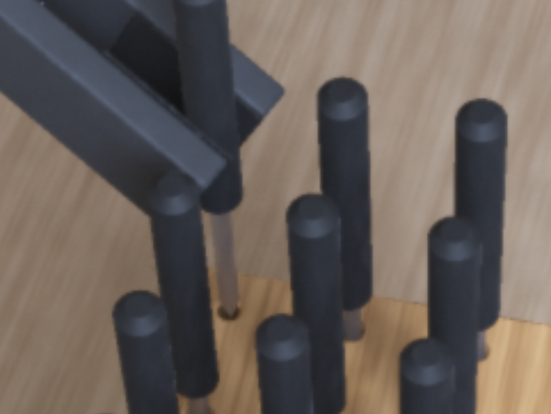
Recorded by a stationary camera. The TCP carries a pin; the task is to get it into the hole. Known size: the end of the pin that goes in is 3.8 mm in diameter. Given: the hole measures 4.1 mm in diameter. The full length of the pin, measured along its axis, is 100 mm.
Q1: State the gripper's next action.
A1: Move the pin 2.0 mm away from the camera. Then guide it straight in.
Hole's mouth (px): (228, 309)
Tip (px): (230, 315)
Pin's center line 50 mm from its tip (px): (215, 159)
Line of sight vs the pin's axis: 31.4°
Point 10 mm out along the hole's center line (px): (225, 279)
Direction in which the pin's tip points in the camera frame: [0.06, 0.47, 0.88]
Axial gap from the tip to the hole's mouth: 1.2 mm
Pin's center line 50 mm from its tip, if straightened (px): (215, 159)
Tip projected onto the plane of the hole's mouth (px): (231, 318)
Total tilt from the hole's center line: 0.0°
